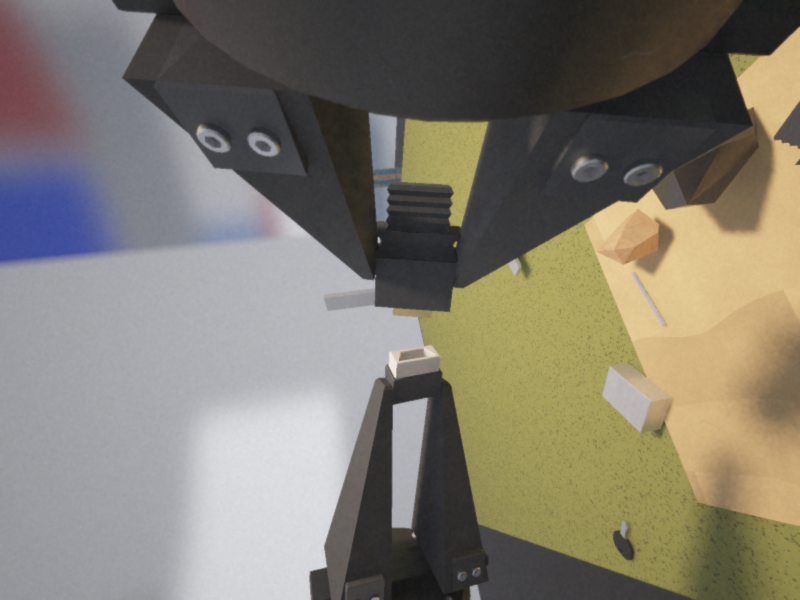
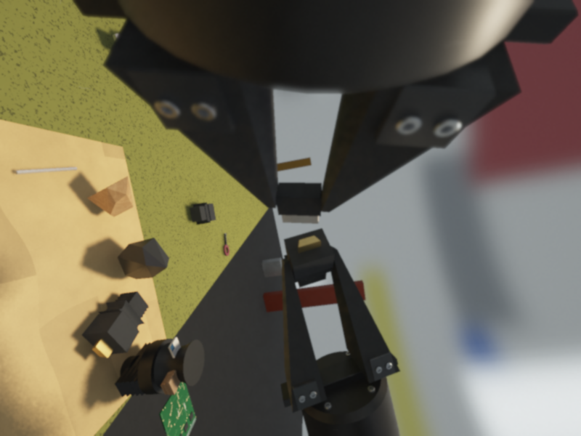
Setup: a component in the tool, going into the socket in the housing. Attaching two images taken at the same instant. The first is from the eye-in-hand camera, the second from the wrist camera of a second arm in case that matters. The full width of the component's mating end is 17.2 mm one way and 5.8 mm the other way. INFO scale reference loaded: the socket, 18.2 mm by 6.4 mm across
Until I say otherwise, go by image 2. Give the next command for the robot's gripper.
Tilt the component's tail end 4° toward the camera, pivoting on its tip. Twist it 23° counterclockwise, as seen from its tail end. Shift the component 3.6 mm left and 1.8 mm away from the camera. Then guide it straight in.
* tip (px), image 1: [412, 314]
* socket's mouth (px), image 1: [415, 353]
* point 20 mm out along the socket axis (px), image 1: [418, 318]
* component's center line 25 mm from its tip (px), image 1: [415, 260]
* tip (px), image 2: [308, 240]
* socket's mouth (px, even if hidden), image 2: [301, 217]
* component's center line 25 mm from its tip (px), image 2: [308, 257]
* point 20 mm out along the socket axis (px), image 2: [302, 236]
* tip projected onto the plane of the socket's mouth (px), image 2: [306, 219]
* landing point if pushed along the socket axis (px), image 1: [408, 356]
